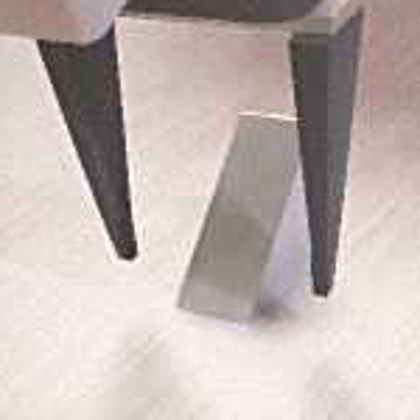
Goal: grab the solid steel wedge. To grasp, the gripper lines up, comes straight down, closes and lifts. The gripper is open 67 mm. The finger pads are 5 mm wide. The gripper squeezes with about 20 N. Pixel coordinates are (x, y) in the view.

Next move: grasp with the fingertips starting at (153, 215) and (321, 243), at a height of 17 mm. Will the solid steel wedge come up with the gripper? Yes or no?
Yes
